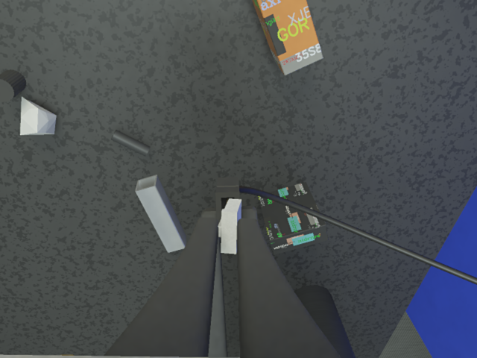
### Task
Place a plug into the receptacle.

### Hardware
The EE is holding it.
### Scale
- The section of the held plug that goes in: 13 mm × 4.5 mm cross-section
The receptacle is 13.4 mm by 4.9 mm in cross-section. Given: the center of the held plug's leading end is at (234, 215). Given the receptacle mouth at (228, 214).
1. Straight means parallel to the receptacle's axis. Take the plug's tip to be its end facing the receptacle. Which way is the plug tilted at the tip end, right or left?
Right

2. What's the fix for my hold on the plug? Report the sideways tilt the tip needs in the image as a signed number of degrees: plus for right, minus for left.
-8°

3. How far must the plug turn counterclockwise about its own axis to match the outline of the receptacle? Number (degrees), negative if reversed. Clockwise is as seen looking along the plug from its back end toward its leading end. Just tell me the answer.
3

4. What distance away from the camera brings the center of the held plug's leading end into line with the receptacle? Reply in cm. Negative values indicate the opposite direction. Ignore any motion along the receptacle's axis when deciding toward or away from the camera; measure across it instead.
0.03
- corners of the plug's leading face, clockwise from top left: (229, 198), (241, 199), (240, 232), (228, 231)
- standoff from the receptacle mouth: 0.20 cm
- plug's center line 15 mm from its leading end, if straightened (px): (235, 231)
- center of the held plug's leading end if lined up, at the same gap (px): (228, 216)
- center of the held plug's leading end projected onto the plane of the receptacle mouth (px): (234, 213)
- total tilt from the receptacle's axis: 8°
